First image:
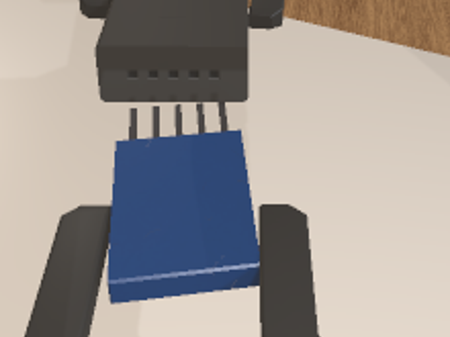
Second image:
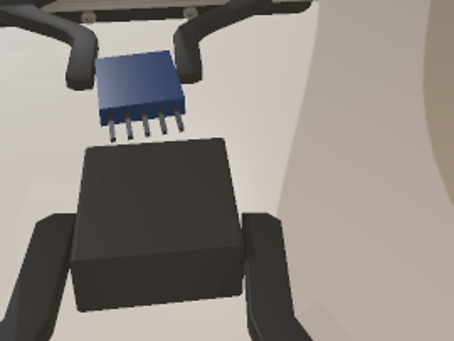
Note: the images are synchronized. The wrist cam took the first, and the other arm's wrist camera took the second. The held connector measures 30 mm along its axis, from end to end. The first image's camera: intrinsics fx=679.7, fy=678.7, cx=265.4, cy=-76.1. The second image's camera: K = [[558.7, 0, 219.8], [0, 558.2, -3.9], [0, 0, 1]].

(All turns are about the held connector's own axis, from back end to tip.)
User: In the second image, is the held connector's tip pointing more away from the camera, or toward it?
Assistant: Toward
